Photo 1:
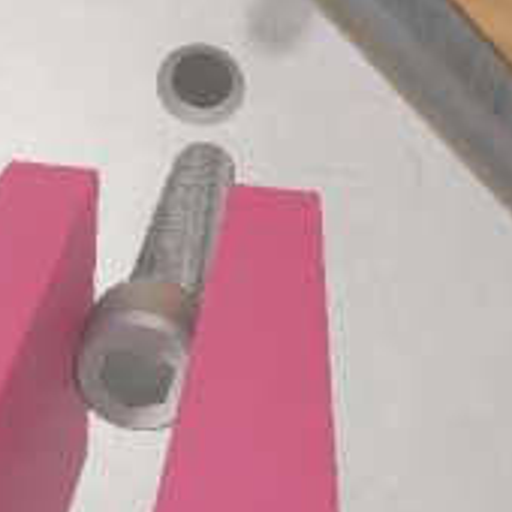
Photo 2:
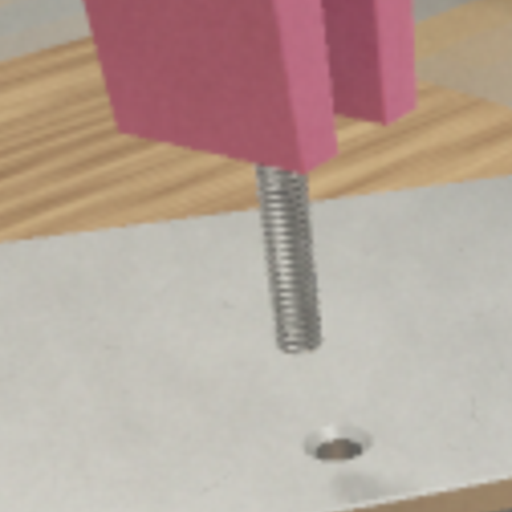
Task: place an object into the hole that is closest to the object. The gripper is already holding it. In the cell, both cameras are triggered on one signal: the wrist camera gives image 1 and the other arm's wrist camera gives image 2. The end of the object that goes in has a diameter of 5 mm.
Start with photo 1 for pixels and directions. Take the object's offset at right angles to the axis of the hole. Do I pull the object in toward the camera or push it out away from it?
Pull it in toward the camera, 1 mm.
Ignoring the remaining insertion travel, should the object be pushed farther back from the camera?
No.
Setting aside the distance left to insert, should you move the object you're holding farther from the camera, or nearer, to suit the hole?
Nearer
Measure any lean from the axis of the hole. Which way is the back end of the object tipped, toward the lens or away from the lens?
Toward the lens
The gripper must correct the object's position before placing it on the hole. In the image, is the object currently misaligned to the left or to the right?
To the right
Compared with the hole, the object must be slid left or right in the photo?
Left
